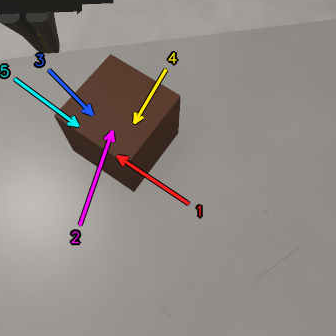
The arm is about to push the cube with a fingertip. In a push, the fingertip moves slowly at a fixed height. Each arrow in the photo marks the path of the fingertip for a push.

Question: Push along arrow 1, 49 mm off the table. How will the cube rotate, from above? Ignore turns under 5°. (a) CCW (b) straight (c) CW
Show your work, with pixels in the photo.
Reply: The push goes from (187, 203) to (118, 156).
In the photo, it goes mostly left.
The center of mass is at (122, 125). Projected to the push's height, it's at (119, 113).
The push's line passes below the center of mass.
Pushing left, below the center of mass, turns it clockwise.
Answer: c
